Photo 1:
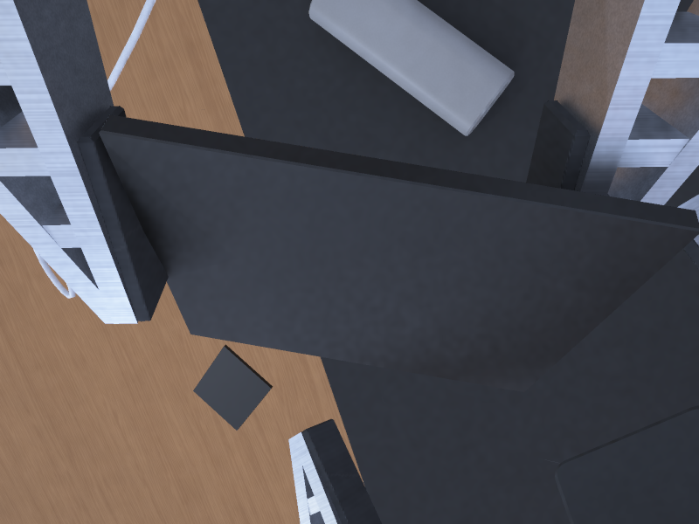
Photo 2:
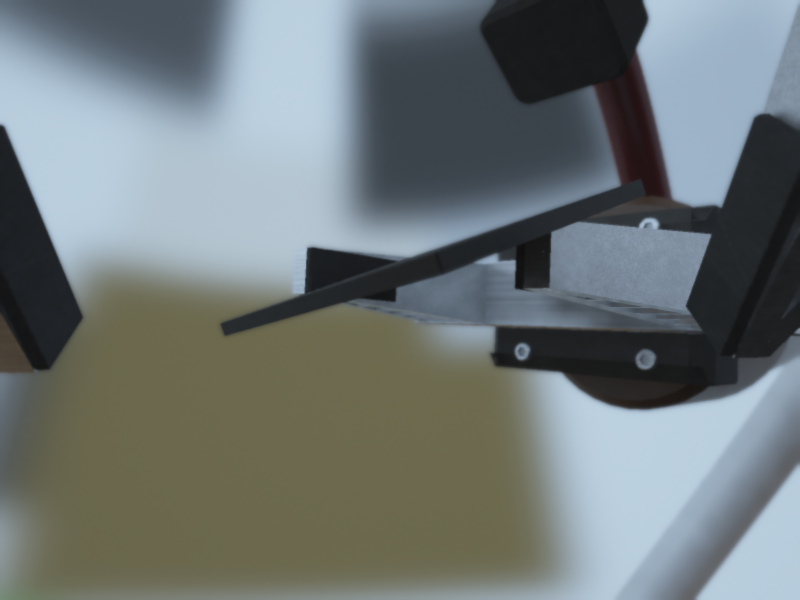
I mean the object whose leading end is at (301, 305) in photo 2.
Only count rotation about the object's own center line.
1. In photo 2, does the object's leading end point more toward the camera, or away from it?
Toward
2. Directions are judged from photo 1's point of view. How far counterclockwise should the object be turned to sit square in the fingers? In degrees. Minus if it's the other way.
10
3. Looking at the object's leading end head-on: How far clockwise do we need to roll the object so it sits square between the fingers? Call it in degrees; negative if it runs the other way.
10
